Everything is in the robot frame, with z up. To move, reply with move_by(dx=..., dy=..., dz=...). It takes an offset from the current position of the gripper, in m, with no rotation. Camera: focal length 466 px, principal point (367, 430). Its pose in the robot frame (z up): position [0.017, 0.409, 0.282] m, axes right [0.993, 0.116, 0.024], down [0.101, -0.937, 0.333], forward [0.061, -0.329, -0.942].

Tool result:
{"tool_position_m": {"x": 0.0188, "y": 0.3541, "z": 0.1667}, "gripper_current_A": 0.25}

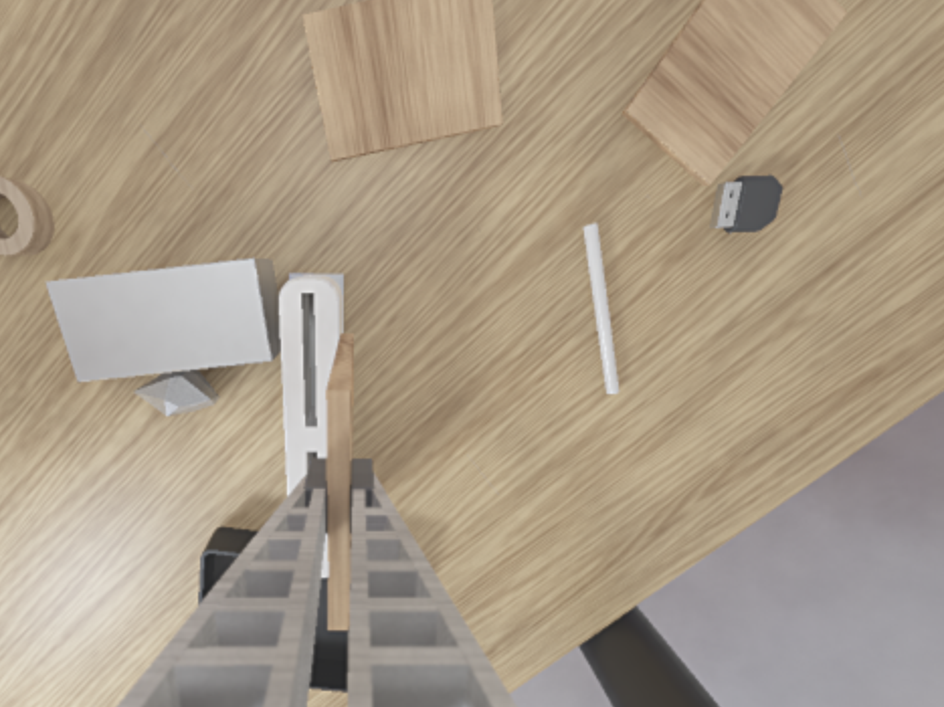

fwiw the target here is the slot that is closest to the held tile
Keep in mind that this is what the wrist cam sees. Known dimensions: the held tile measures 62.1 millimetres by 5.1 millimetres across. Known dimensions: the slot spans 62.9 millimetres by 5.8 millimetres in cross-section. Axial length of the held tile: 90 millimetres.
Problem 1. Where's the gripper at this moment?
{"x": 0.0188, "y": 0.3541, "z": 0.1667}

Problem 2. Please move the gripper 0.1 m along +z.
move_by(dx=0.0000, dy=0.0000, dz=0.1000)
